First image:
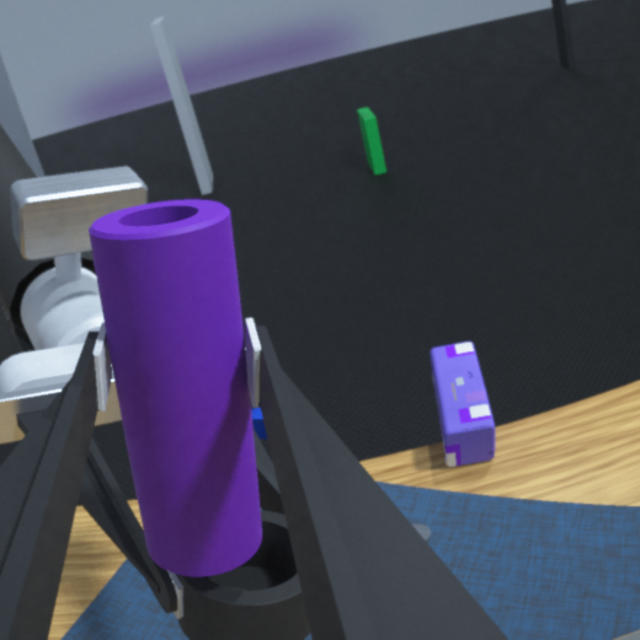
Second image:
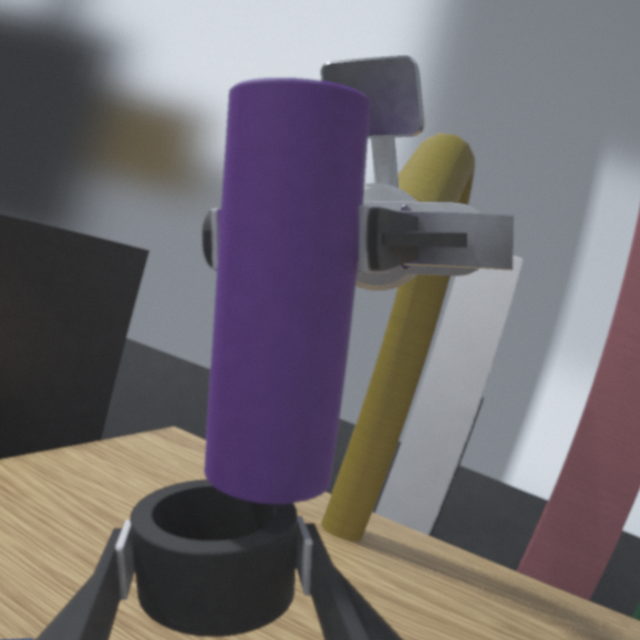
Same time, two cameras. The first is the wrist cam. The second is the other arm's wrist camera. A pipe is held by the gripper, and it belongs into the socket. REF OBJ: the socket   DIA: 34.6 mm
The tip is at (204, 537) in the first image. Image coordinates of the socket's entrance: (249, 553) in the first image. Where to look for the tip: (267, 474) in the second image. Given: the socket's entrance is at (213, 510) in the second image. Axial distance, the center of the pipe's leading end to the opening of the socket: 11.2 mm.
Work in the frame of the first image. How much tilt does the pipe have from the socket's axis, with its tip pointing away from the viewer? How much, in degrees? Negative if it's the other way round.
1

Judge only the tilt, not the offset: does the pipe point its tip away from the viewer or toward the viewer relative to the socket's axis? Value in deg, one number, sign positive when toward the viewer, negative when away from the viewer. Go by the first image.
-1

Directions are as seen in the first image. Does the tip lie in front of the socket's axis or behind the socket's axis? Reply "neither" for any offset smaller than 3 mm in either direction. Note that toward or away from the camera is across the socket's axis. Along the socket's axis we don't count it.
in front

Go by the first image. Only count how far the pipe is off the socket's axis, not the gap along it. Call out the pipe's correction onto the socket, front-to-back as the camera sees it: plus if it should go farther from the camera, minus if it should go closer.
+6 mm

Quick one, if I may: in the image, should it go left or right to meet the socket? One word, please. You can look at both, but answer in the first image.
right

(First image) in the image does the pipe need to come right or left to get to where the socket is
right

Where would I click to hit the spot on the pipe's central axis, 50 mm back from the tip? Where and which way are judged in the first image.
(183, 394)

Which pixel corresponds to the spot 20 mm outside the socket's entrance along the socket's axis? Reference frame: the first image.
(251, 503)

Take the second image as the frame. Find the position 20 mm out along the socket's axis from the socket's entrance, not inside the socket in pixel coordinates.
(211, 443)

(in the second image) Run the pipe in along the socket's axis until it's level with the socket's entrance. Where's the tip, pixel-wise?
(267, 511)

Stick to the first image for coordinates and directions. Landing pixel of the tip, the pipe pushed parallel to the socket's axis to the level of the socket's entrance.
(204, 564)

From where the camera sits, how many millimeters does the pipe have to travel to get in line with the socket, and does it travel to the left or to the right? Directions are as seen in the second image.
15 mm, to the left

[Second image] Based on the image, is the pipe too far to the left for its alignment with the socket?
No

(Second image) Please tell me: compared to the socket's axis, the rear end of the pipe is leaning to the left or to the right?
right

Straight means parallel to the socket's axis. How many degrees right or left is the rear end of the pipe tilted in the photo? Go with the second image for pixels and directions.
5° right.
